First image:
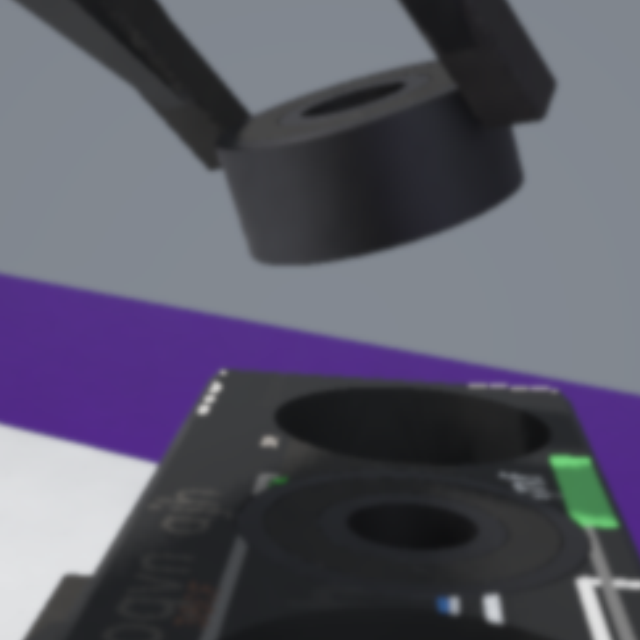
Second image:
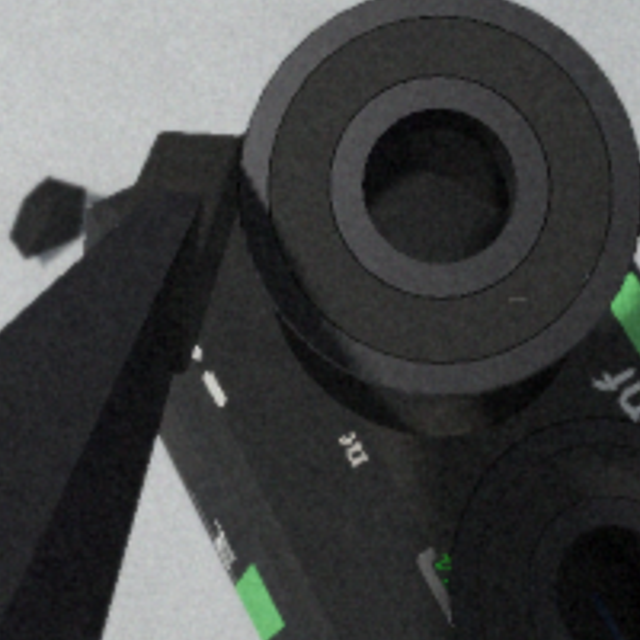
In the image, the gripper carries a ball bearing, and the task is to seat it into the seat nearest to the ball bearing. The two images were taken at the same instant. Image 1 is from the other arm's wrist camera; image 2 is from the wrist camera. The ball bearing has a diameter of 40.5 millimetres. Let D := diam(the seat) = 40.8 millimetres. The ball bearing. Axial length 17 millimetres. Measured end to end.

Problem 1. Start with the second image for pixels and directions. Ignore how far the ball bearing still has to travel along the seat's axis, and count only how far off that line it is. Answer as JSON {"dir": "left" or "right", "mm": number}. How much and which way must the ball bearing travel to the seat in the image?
{"dir": "right", "mm": 5.6}
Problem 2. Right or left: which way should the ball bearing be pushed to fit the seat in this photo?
It should be pushed to the right.
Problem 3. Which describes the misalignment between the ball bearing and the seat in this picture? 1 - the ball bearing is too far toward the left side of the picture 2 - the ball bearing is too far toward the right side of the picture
1
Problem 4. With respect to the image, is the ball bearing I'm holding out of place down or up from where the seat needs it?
down
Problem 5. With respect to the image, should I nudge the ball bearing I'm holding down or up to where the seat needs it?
up
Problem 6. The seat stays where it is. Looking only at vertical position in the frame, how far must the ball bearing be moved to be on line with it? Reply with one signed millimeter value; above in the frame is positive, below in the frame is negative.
+1.9 mm
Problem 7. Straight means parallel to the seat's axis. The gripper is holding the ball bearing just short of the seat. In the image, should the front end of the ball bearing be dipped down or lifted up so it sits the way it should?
down
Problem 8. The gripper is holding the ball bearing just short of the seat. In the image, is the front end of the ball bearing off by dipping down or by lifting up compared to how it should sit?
up
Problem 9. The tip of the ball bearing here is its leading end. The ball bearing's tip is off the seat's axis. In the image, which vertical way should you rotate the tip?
Down
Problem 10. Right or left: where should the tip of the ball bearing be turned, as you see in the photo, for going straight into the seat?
left
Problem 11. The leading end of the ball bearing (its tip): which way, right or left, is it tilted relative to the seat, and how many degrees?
Right, 12°
